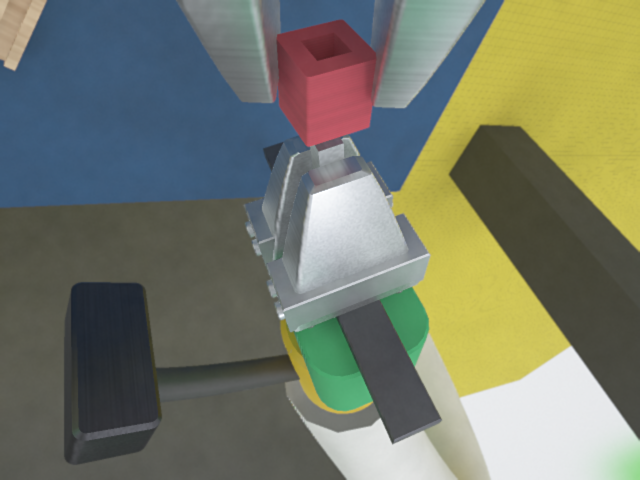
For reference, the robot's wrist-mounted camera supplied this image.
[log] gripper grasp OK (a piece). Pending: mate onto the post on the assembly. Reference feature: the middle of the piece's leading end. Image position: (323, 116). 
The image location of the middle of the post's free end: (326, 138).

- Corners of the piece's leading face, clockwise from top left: (278, 105), (337, 88), (370, 127), (307, 148)
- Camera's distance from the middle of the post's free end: 10.5 cm
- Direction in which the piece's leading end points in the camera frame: [-0.02, 0.57, 0.82]
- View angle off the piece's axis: 51°
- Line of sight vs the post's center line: 46°
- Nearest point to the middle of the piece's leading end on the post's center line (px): (324, 112)
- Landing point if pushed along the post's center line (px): (325, 143)
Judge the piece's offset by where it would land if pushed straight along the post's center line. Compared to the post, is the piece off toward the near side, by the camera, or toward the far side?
Toward the near side, 1.5 mm.
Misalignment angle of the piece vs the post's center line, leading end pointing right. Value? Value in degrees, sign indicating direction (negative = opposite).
-5
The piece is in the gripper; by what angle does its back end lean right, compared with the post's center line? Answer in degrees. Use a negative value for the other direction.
5
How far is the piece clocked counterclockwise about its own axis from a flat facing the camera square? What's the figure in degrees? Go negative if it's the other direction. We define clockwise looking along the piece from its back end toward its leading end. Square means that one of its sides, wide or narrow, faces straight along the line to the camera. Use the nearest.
28
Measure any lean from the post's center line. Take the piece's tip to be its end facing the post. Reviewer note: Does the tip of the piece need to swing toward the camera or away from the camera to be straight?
The tip needs to swing 2° away from the camera.
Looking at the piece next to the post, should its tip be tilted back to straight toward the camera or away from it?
Its tip should be tilted back away from the camera.
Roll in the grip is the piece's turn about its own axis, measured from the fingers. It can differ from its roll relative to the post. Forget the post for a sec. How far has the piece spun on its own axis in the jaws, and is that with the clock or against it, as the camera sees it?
28 degrees against the clock
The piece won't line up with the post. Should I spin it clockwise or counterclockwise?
Spin it 5° clockwise.
